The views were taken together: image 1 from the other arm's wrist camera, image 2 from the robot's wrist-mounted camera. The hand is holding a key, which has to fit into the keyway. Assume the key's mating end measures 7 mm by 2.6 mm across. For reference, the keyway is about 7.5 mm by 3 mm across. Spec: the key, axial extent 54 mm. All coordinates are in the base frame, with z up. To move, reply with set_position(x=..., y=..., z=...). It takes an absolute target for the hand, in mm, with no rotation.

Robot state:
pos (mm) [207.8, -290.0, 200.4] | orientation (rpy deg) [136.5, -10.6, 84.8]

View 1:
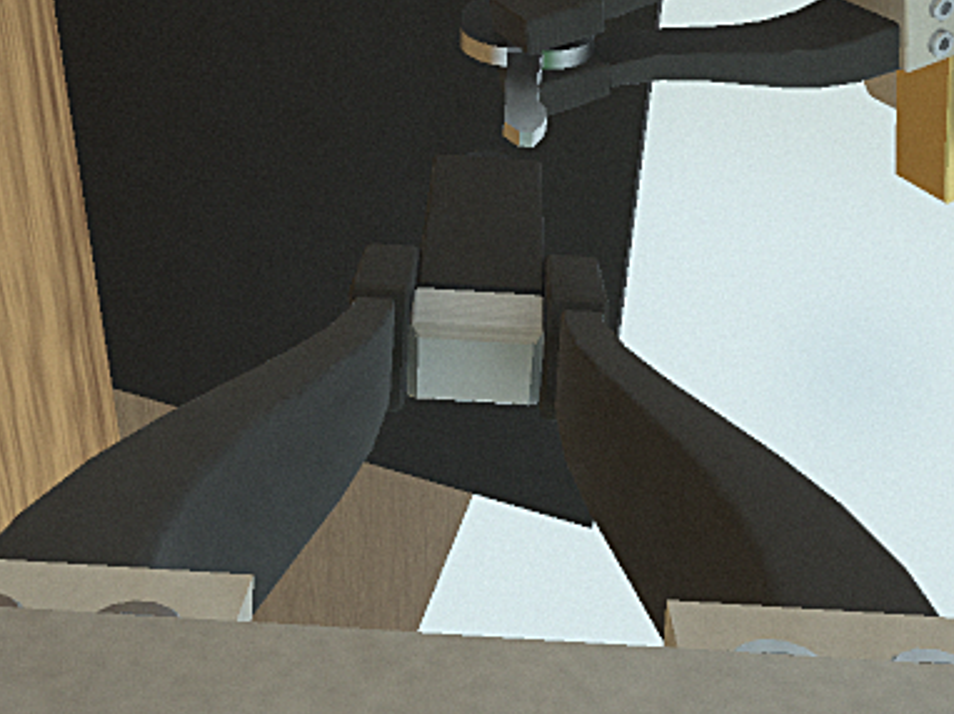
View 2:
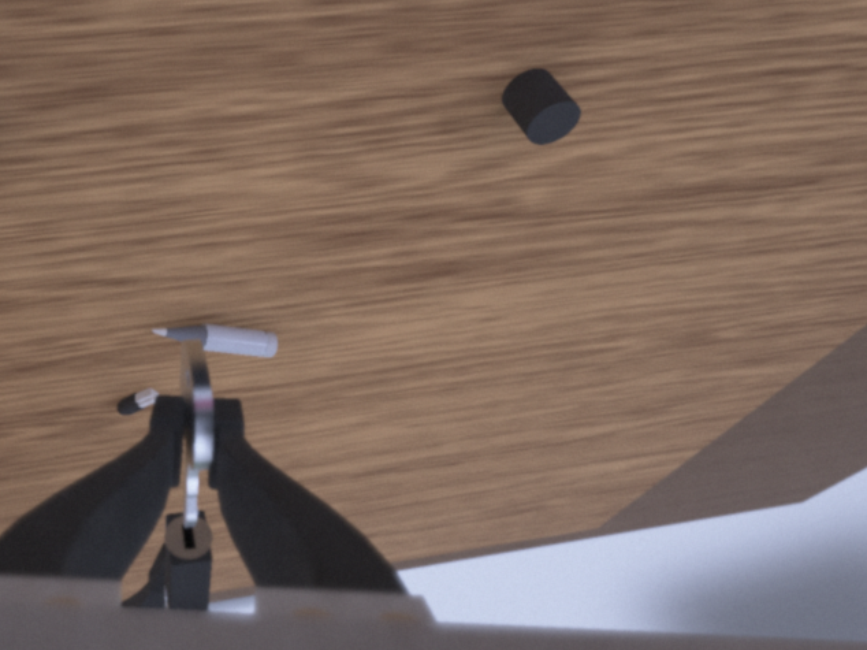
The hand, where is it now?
[207.8, -290.0, 200.4]
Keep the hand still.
set_position(x=207.8, y=-290.0, z=200.4)
